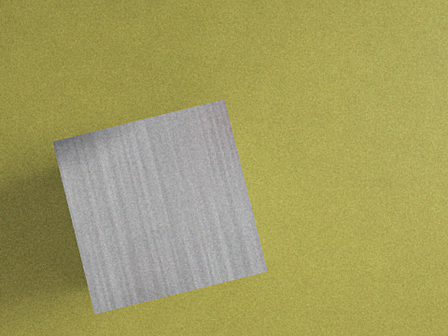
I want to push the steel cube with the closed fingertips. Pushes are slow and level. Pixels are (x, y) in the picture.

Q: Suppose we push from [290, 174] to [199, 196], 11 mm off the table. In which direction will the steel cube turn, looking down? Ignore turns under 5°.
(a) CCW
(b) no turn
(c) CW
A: b

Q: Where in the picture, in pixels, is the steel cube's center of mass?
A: [160, 206]

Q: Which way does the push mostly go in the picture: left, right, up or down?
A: left
